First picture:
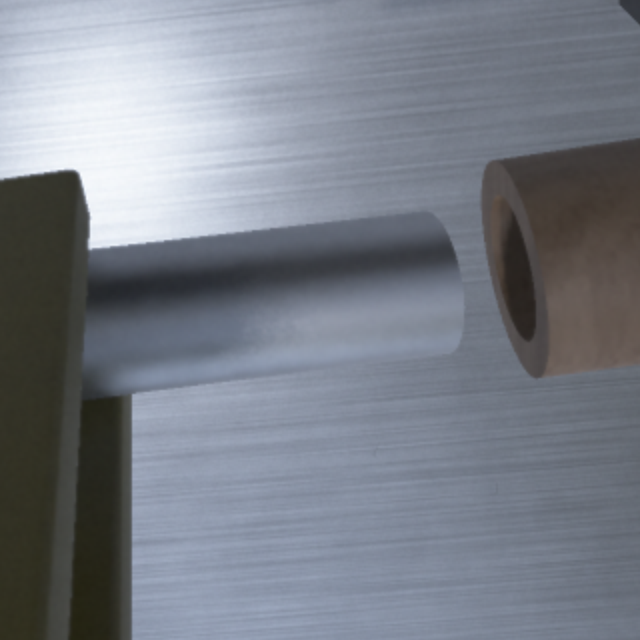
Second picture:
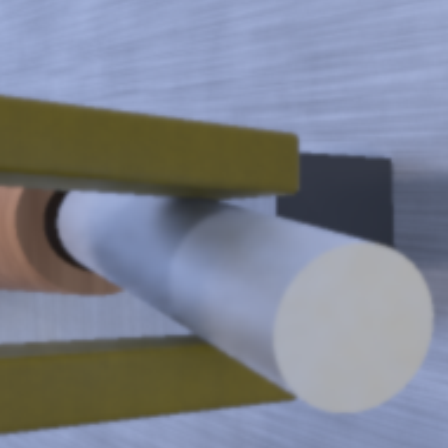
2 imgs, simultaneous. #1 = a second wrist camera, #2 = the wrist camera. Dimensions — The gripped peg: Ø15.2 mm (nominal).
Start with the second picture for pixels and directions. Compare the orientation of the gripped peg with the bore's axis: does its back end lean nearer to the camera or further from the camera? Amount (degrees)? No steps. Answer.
Nearer, 8°
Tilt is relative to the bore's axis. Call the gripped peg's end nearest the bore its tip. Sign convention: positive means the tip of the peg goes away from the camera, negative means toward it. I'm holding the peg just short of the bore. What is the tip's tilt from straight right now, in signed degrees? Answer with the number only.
8
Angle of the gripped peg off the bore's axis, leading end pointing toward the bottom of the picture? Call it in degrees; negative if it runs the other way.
-8
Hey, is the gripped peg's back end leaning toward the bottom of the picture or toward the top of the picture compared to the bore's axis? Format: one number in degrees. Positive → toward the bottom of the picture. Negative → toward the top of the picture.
8
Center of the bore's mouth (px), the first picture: (512, 267)
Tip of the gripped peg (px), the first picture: (434, 281)
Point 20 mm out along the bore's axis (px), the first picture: (326, 294)
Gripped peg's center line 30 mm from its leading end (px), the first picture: (159, 314)
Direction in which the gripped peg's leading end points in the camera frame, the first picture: [0.99, -0.10, 0.11]
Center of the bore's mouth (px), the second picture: (97, 223)
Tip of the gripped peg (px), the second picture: (113, 223)
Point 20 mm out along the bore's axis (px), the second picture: (150, 219)
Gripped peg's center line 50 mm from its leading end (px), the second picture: (230, 273)
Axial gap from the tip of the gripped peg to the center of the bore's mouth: 8.4 mm
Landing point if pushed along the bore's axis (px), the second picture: (92, 224)
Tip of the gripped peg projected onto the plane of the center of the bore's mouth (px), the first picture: (514, 270)
